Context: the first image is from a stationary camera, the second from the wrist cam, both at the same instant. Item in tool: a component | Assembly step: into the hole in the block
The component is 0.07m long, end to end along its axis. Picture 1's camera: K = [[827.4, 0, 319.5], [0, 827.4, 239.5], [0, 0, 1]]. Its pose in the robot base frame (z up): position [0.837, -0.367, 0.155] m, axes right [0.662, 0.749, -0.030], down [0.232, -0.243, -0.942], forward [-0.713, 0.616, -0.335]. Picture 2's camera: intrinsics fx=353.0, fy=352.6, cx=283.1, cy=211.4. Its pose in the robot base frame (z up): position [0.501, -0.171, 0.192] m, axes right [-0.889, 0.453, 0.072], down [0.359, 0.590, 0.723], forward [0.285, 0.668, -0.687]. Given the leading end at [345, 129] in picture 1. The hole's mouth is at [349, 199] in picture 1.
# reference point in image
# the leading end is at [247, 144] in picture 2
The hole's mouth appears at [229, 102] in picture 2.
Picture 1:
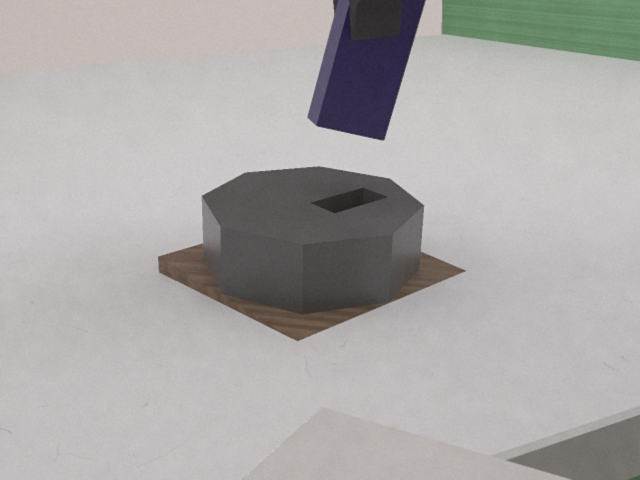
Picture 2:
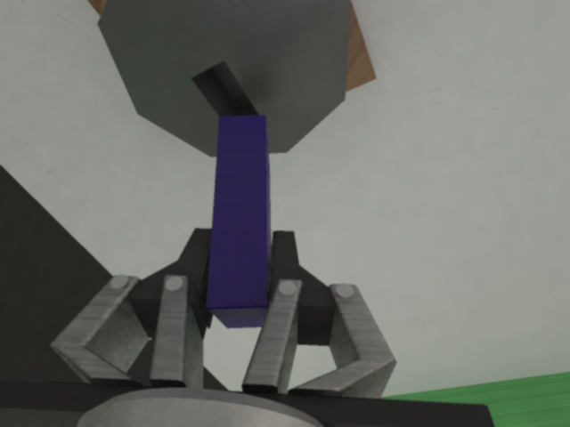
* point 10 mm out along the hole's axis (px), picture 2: [227, 114]
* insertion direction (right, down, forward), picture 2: [0.00, -0.75, 0.66]
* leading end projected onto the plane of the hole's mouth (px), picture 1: [343, 192]
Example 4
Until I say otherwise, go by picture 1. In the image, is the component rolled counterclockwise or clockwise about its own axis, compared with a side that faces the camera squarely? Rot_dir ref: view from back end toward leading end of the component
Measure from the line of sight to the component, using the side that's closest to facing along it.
counterclockwise
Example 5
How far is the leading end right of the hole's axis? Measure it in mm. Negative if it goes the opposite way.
-3.3
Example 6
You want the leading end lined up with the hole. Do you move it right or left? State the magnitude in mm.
right, 3.3 mm
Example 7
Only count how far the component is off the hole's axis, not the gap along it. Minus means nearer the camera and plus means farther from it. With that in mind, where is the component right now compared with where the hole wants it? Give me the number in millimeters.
+10.0 mm
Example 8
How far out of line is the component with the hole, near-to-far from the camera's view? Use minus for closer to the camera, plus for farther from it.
+10.0 mm
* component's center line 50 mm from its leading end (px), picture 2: [245, 259]
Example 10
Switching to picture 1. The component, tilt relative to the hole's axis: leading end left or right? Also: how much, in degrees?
left, 14 degrees
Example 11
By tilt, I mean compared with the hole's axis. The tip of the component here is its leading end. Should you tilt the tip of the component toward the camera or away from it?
away
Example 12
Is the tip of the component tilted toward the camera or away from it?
toward
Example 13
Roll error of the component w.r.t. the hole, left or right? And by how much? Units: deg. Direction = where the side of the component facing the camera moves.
left, 26 degrees
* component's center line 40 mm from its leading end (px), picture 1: [368, 48]
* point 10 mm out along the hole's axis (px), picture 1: [350, 180]
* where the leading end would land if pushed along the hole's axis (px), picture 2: [252, 101]
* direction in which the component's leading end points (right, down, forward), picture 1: [-0.26, 0.92, 0.29]
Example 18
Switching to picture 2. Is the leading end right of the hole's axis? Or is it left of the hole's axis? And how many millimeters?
right, 10.2 mm
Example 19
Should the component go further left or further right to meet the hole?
left
